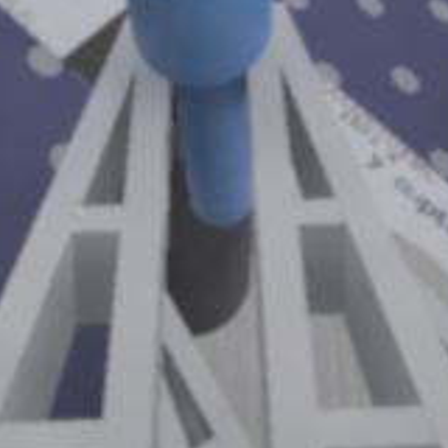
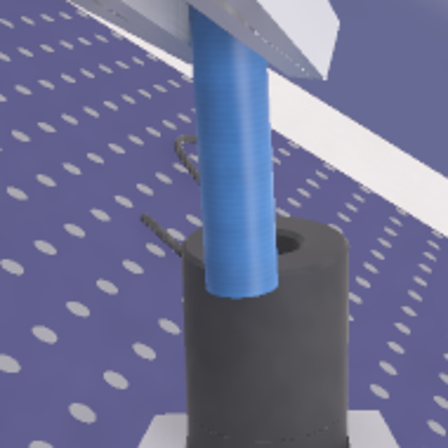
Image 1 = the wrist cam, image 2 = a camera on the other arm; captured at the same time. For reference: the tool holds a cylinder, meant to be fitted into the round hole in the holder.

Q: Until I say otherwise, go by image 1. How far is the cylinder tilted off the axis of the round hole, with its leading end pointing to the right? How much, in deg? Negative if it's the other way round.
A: 3
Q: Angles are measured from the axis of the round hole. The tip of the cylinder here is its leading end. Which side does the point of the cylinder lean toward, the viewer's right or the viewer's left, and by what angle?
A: The viewer's right, 3°
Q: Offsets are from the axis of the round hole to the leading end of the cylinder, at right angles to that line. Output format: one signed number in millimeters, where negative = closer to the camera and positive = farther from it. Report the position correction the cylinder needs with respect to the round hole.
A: 10
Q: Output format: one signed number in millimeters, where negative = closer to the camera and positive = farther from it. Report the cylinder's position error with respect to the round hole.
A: -10
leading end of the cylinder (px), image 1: (222, 194)
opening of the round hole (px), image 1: (181, 89)
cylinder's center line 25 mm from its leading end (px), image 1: (205, 45)
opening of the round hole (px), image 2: (265, 241)
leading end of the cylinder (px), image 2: (242, 285)
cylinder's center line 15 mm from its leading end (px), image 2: (231, 95)
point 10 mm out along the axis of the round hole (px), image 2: (264, 130)
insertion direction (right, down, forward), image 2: [0.00, 0.96, 0.29]
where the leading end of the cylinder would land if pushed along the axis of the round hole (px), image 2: (242, 288)
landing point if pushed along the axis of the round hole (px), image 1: (222, 196)
